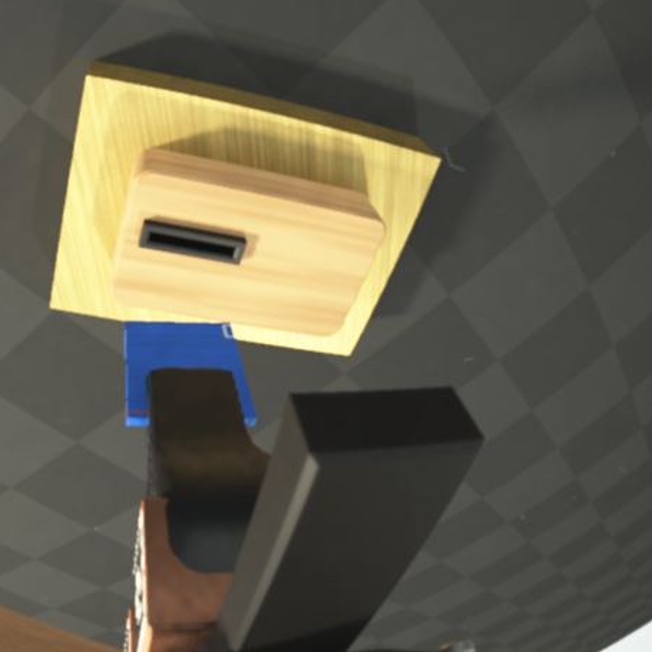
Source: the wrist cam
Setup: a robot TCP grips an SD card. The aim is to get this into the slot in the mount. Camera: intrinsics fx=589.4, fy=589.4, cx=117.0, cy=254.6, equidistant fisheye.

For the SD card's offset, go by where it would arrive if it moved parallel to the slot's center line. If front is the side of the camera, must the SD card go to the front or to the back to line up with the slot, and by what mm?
To the back, 2 mm.

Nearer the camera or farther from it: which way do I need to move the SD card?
Farther from it.

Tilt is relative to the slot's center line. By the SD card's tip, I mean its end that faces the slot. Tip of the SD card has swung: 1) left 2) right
1

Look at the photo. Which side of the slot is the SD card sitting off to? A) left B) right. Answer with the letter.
A

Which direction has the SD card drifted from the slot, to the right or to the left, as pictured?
It has drifted to the left.

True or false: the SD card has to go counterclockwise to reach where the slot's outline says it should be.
False.

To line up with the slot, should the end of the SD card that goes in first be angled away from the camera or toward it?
toward

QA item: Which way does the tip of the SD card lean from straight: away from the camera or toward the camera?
The tip leans 4.0° away from the camera.

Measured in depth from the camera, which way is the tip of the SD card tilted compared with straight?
Away from the camera
